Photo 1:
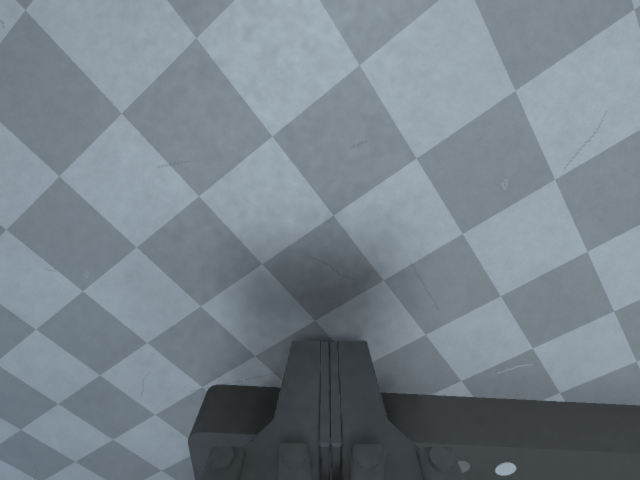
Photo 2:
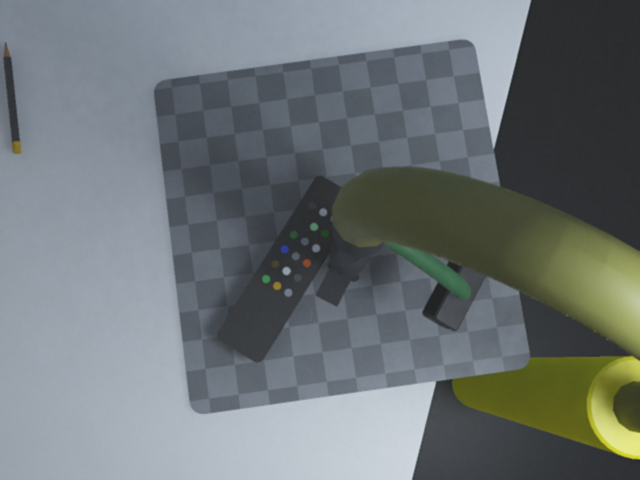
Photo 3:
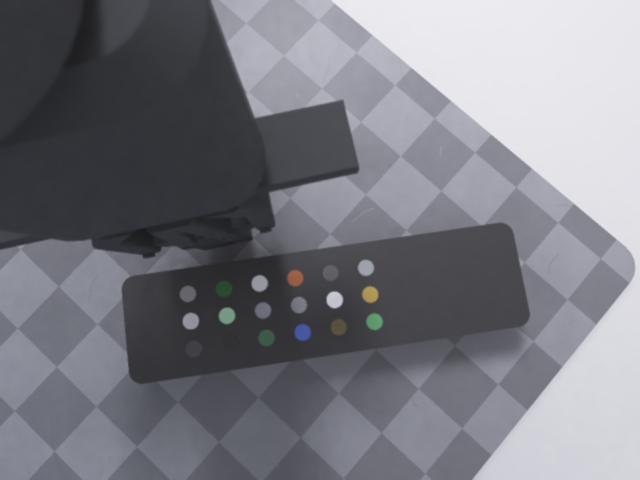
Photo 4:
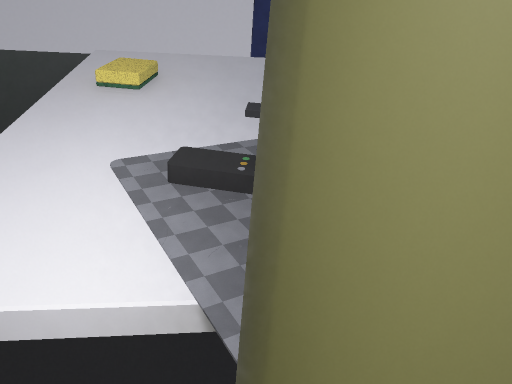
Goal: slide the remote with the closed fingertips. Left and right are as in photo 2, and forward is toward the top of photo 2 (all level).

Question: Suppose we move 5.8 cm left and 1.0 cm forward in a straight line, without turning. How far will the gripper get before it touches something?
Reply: About 0.9 cm
